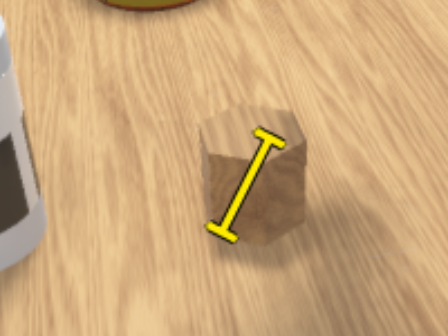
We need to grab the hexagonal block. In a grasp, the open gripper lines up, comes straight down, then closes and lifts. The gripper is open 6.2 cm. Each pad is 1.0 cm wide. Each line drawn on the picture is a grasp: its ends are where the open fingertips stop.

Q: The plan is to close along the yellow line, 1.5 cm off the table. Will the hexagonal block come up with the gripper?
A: Yes
